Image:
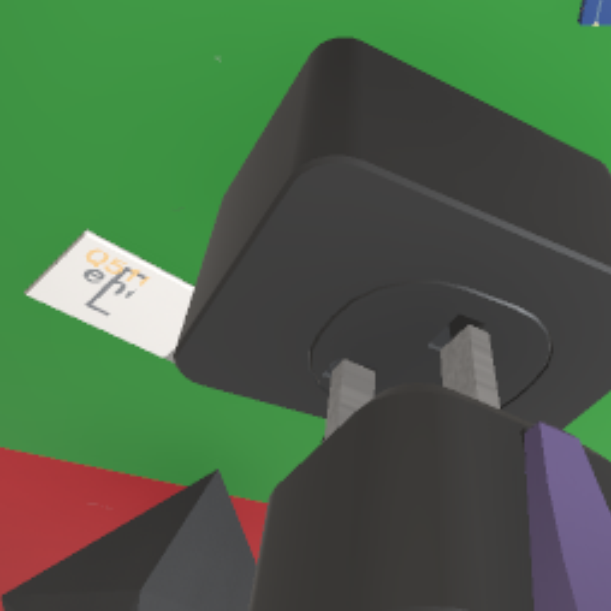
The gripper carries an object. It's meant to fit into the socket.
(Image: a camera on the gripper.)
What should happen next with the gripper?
Swing the object's rear end 3.6° to the right, pivoting on its leading end. Move the object 1.0 mm to the left and 1.0 mm away from the viewer. Then slide it straight in.

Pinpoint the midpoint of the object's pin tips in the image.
(437, 362)

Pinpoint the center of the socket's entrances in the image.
(431, 359)

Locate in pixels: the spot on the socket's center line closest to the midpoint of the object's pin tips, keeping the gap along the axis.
(432, 367)

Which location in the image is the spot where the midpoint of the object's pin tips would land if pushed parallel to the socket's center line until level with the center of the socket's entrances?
(436, 355)
